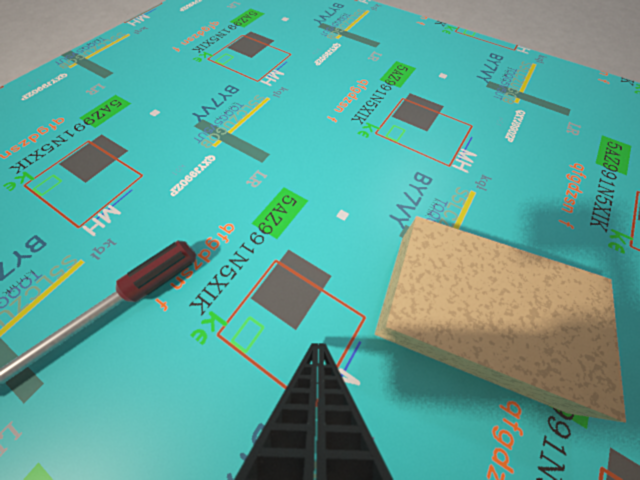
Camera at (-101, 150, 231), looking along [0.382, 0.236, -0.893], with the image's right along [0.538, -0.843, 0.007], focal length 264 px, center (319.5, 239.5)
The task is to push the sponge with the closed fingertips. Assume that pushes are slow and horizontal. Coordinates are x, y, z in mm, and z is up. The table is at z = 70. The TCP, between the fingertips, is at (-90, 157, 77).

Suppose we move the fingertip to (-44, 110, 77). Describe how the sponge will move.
It slides along with almost no turn.

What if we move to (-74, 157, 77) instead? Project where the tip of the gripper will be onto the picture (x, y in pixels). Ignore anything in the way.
(334, 320)

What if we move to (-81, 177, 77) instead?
(297, 311)

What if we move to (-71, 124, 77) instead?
(389, 349)

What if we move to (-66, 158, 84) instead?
(340, 305)
